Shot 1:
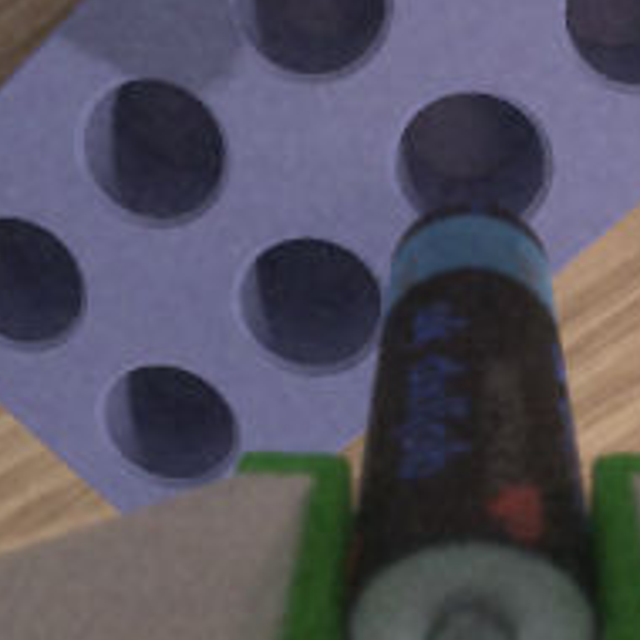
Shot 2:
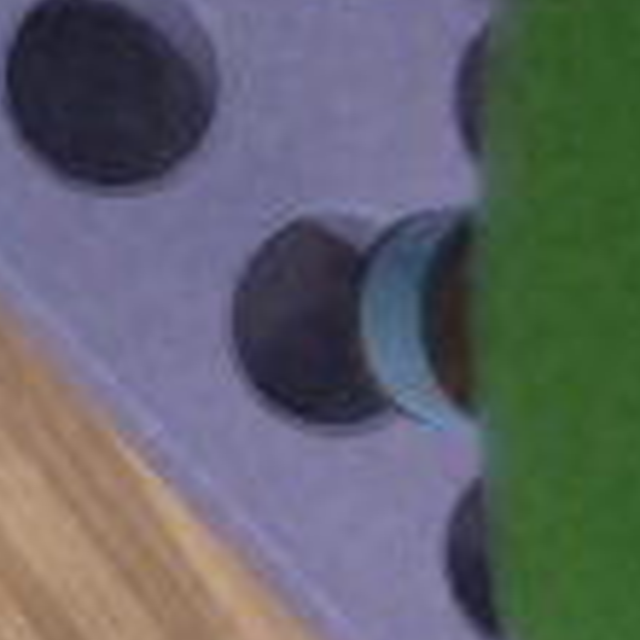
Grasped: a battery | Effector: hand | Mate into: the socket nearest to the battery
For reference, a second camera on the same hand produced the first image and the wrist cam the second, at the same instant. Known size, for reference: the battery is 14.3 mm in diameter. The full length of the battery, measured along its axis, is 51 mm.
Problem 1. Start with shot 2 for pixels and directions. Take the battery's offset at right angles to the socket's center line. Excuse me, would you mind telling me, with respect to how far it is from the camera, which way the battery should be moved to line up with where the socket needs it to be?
Farther from the camera
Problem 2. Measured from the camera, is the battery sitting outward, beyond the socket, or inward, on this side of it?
Inward
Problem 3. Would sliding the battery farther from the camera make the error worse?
No
